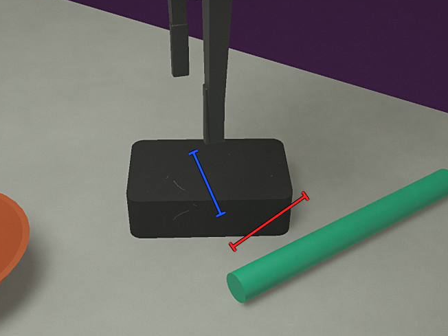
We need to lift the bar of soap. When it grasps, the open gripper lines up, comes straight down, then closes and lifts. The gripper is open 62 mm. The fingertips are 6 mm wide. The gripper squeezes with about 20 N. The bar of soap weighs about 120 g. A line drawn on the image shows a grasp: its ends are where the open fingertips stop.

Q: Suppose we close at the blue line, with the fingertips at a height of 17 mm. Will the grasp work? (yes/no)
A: no
